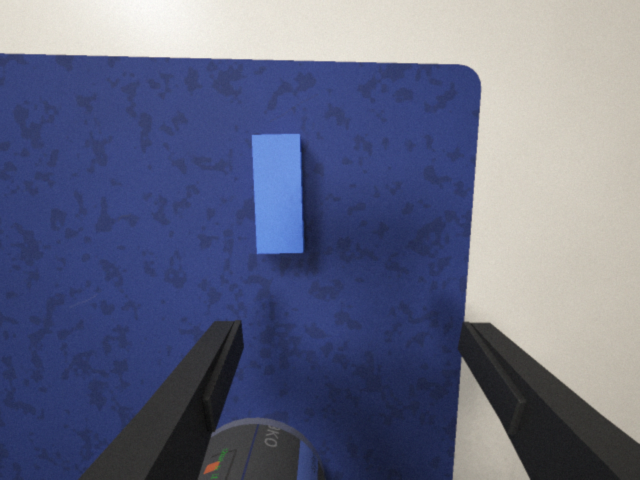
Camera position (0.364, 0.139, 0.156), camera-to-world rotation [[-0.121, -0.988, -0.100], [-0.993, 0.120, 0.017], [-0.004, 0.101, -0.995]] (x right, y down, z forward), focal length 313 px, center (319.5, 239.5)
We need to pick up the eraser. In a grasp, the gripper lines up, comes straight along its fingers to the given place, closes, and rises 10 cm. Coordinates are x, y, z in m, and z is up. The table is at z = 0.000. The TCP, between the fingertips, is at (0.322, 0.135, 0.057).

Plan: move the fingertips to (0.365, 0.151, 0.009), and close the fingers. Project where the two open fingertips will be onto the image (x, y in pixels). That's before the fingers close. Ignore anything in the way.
(219, 208) and (371, 209)

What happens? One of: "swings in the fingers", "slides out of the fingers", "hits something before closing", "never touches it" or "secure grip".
secure grip

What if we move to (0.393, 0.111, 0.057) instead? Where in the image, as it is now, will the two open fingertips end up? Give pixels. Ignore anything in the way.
(285, 101) and (519, 102)

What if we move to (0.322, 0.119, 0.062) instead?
(286, 334) and (516, 336)

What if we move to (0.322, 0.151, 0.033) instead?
(217, 314) and (392, 315)

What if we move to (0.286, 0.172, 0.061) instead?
(142, 457) and (358, 458)

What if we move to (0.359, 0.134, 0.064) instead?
(220, 220) and (463, 221)

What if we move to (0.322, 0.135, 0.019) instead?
(263, 300) and (422, 301)

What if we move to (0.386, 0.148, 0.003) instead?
(223, 164) and (371, 165)

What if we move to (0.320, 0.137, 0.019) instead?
(258, 304) and (417, 305)
